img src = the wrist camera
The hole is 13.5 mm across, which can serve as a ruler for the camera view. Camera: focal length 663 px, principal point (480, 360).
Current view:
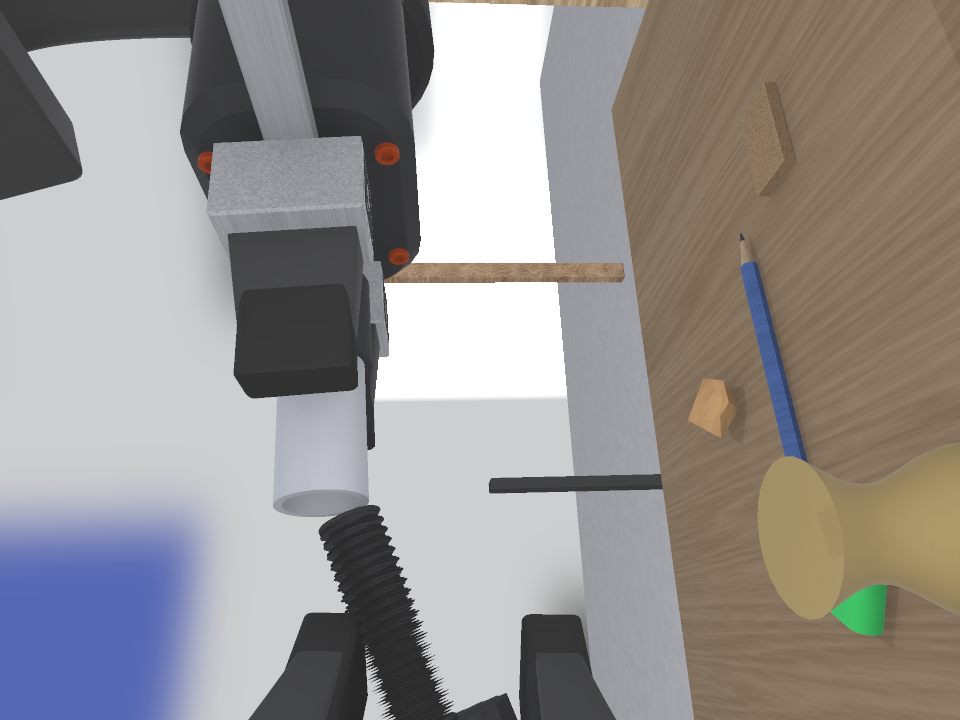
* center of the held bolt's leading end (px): (348, 518)
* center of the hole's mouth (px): (321, 504)
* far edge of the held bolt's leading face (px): (348, 526)
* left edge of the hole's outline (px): (281, 506)
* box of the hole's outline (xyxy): [282, 492, 360, 514]
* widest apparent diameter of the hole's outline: 79 px
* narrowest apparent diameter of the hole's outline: 23 px
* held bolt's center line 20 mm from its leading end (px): (387, 627)
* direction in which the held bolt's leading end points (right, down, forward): [-0.40, -0.84, 0.37]
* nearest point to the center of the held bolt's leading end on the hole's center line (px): (321, 514)
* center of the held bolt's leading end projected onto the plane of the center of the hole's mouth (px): (348, 508)

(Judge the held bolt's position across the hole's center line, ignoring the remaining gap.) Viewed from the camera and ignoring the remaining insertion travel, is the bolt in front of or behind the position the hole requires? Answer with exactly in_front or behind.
behind

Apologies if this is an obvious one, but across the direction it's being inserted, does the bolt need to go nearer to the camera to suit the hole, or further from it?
nearer

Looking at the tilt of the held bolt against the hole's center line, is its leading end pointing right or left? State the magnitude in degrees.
18 deg left

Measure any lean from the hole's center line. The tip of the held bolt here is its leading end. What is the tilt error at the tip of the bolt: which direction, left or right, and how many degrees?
Left, 18°

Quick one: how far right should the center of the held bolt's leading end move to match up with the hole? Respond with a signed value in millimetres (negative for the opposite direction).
-5

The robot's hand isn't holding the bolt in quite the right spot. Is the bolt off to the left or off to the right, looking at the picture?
It's off to the right.
